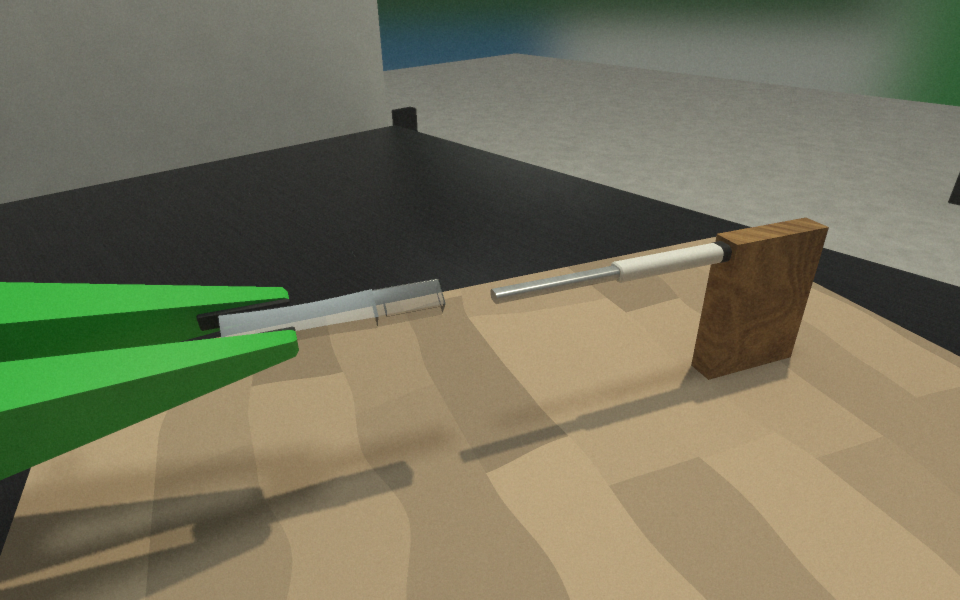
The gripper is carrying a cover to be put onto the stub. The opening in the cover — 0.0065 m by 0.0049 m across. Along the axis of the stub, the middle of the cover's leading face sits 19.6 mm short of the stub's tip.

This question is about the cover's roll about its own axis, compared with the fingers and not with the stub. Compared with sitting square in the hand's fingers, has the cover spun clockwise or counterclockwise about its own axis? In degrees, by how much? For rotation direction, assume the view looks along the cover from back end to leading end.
20.3° clockwise

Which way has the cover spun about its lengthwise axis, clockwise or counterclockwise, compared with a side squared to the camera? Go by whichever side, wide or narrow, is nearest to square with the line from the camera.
Counterclockwise

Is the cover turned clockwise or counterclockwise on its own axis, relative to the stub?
Clockwise

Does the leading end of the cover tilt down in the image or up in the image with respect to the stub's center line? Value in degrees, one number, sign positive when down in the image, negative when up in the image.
0.4

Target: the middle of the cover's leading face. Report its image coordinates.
(440, 296)

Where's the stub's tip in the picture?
(493, 296)

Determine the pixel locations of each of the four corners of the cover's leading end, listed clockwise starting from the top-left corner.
(438, 277), (446, 304), (442, 315), (435, 289)

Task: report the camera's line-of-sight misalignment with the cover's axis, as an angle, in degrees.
76.7

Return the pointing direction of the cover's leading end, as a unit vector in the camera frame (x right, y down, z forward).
[0.94, -0.18, 0.29]

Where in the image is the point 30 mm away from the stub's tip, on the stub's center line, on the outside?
(412, 312)

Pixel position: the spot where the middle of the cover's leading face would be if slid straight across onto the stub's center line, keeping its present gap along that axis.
(441, 306)

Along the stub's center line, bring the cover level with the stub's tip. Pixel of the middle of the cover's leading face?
(493, 286)

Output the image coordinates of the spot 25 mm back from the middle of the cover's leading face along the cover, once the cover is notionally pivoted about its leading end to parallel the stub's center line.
(368, 310)
